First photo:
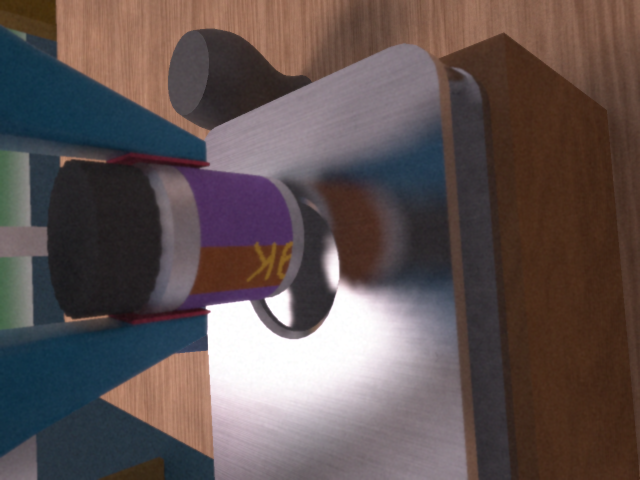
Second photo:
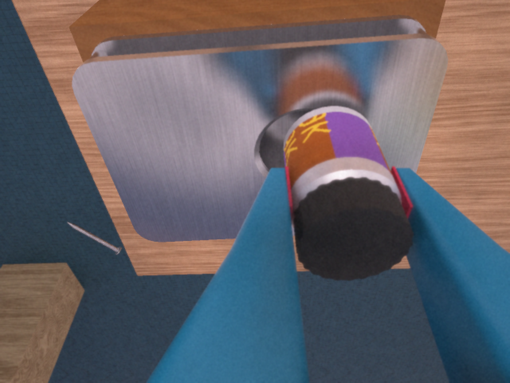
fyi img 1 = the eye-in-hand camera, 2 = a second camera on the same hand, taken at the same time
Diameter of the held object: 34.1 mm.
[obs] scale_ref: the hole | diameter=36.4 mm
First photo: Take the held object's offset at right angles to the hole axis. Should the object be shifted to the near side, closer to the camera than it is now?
Yes
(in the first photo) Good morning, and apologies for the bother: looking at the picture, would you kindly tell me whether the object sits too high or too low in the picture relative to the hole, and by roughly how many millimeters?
Too high, by 8 mm
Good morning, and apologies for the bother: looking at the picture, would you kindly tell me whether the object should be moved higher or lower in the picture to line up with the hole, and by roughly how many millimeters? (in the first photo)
Lower, by 8 mm
